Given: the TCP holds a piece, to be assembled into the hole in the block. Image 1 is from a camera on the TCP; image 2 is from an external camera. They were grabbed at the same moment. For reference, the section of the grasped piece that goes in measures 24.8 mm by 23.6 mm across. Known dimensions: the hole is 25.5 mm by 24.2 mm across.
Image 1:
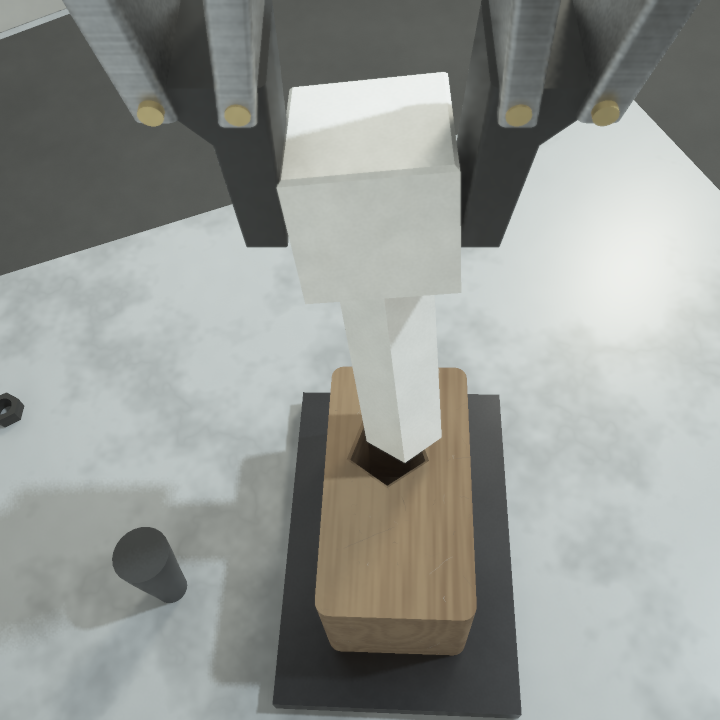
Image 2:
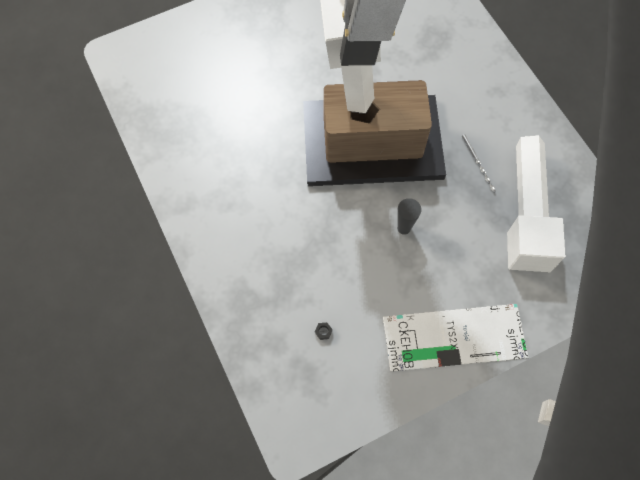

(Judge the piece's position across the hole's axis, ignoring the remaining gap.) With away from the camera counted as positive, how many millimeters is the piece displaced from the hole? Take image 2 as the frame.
4.7 mm

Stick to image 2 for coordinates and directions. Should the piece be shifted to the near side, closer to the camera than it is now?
Yes

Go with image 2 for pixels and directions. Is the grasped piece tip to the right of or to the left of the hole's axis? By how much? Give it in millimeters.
4.6 mm left

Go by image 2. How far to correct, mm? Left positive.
-4.6 mm

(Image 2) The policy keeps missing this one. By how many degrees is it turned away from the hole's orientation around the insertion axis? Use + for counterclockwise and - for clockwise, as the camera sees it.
2°

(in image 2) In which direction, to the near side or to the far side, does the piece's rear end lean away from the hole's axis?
near side

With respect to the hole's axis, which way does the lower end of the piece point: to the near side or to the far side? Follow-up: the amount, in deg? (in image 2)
5° to the far side

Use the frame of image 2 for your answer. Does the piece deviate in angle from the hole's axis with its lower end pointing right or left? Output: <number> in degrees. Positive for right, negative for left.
6

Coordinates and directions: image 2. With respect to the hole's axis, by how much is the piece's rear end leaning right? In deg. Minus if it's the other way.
-6
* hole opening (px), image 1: (387, 448)
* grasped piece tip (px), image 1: (403, 430)
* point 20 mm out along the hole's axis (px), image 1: (386, 420)
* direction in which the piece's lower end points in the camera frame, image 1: [0.12, 0.63, 0.77]
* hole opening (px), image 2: (363, 110)
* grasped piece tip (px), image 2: (358, 101)
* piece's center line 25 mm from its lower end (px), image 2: (357, 85)
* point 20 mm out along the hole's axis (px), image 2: (364, 96)
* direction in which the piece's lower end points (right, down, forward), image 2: [0.11, 0.30, 0.95]
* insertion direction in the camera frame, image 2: [0.01, 0.37, 0.93]
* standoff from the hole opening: 6.0 mm
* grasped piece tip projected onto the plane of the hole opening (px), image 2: (358, 105)
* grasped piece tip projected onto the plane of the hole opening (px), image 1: (403, 438)

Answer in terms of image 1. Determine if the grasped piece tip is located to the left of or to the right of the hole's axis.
right

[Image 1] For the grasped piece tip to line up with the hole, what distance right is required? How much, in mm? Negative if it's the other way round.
-5.5
